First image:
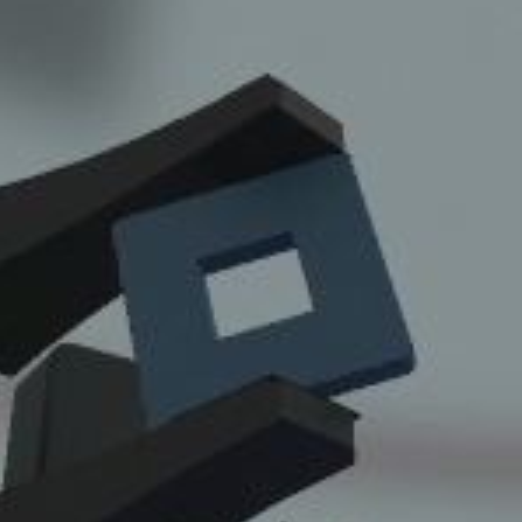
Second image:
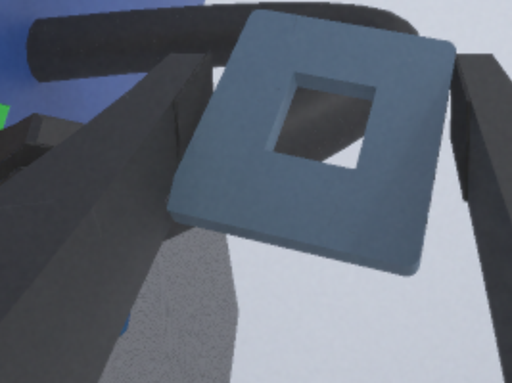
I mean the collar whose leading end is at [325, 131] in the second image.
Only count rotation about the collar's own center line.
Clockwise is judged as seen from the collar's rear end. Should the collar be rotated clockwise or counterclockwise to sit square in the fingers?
counterclockwise

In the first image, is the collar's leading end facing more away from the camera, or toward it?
toward
